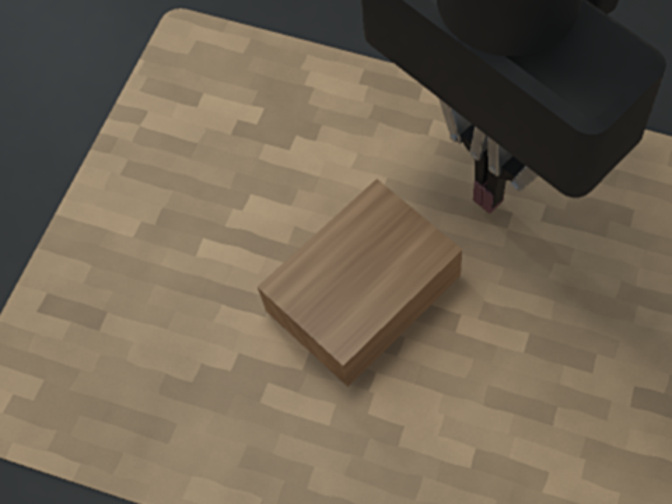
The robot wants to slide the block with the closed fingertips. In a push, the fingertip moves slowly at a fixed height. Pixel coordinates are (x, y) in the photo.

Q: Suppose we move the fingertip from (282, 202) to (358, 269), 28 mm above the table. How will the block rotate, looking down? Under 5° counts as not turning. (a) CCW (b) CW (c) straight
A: c
